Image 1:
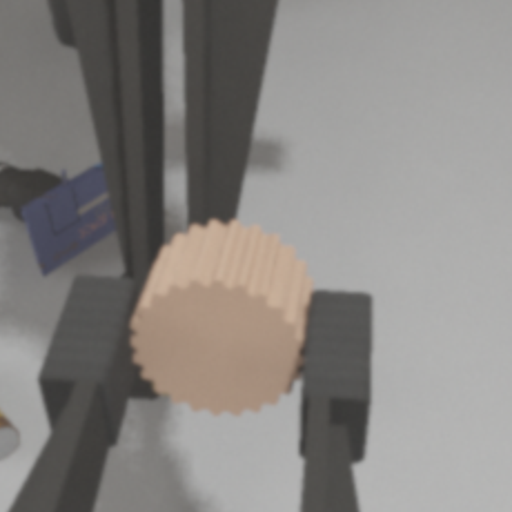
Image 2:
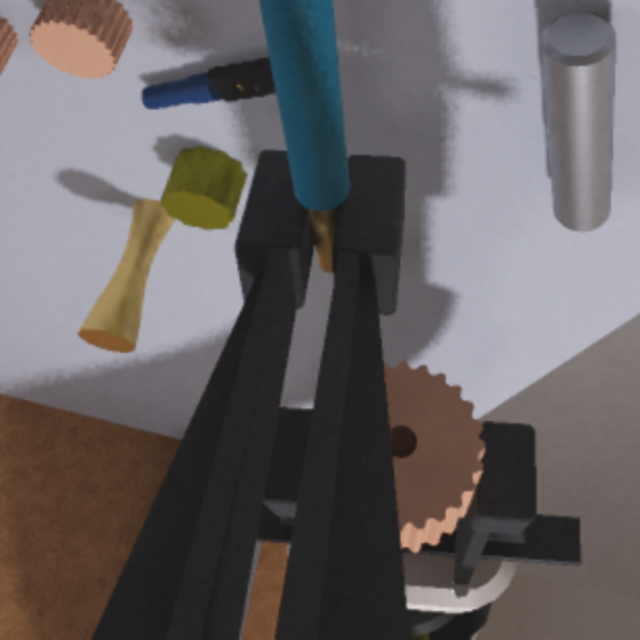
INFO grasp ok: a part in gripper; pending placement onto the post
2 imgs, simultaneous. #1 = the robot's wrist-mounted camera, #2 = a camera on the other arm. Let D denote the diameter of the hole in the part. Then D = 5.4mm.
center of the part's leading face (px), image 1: [233, 288]
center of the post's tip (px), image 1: [165, 386]
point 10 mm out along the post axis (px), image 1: [156, 422]
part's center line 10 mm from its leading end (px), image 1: [224, 325]
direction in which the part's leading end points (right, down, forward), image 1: [0.09, -0.57, 0.82]
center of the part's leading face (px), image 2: [401, 441]
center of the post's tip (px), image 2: [332, 260]
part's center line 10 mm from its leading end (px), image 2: [399, 459]
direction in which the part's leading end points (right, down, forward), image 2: [0.03, -0.59, -0.81]
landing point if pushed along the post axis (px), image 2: [401, 430]
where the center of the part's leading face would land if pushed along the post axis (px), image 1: [237, 268]

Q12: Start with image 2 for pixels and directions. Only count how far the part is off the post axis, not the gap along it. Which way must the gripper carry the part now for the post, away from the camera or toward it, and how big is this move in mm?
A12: Away from the camera, 32 mm.

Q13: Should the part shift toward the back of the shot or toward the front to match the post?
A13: Toward the back
